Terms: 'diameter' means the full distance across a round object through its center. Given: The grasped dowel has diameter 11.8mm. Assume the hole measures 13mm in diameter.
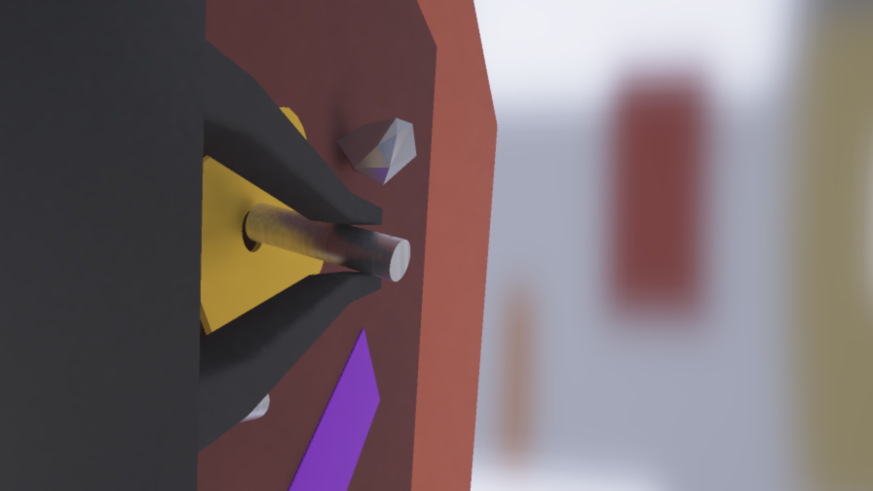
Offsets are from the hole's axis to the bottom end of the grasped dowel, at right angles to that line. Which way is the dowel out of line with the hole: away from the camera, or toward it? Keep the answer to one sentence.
It is out of line toward the camera.

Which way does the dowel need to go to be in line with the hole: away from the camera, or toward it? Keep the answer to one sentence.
It needs to go away from the camera.

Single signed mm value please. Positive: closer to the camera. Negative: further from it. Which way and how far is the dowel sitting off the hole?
2.9

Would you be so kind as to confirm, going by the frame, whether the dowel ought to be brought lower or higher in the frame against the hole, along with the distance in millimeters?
Lower, 2.8 mm

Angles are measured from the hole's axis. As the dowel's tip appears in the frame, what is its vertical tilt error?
Tip tilted up

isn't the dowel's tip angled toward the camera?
no

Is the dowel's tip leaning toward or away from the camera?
It's leaning away from the camera.

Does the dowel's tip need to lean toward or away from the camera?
It needs to lean toward the camera.
